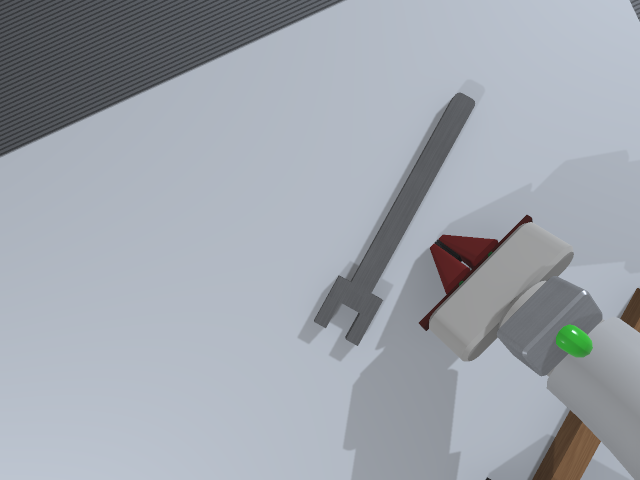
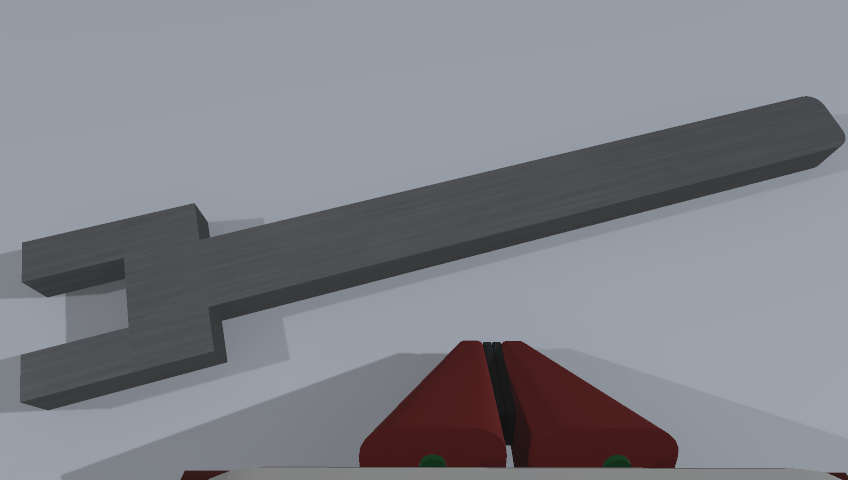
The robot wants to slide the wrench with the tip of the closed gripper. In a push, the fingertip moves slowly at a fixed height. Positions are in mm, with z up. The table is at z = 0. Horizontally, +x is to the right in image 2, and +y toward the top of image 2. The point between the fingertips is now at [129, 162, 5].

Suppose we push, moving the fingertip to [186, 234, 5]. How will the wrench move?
It slides, and turns counterclockwise by about 10° (seen from above).

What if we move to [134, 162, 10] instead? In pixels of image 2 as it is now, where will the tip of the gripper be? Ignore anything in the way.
[511, 351]

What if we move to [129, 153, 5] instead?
[492, 390]

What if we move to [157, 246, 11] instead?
[564, 97]

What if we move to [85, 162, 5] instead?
[328, 355]

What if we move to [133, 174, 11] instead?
[504, 308]
